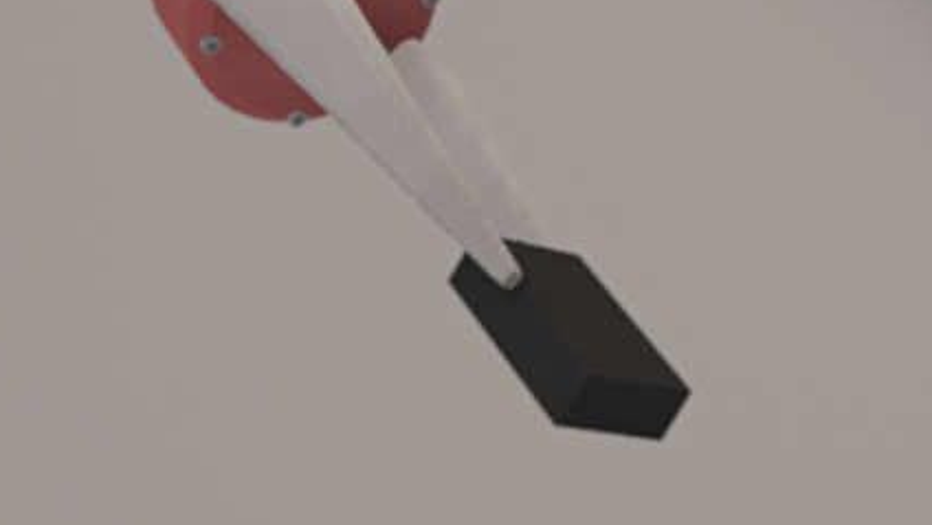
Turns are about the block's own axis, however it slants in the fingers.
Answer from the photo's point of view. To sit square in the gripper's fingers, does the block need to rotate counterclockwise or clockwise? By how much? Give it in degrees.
clockwise, 23°
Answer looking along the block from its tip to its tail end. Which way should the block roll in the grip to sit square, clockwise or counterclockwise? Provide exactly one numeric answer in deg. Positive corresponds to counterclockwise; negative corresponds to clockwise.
-23
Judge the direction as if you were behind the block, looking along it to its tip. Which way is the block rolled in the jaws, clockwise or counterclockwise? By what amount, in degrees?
clockwise, 23°
